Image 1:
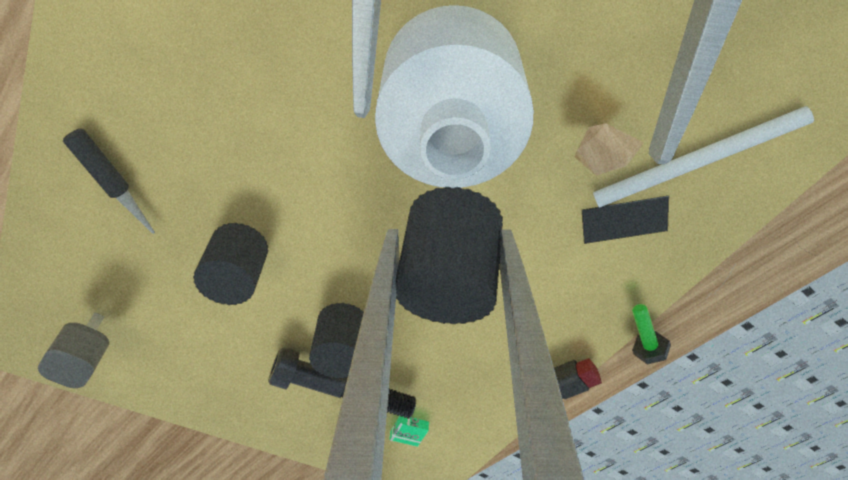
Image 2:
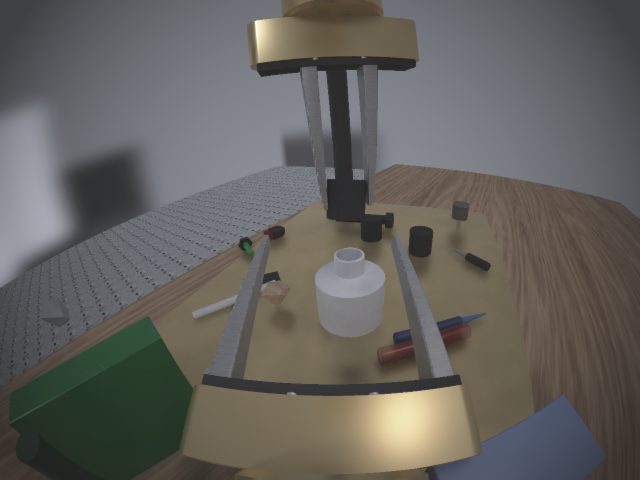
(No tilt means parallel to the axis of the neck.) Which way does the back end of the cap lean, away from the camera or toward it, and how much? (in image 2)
Away from the camera, 14 degrees.

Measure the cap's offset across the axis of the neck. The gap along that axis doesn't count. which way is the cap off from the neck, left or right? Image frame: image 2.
left

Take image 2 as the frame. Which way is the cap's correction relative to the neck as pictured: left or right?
Right

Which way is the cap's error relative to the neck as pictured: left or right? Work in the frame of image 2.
Left

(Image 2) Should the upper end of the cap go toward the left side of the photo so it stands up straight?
Yes

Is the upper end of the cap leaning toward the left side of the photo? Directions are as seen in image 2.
No

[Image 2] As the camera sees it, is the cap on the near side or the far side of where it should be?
the far side

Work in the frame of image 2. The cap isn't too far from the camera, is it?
Yes, it is.
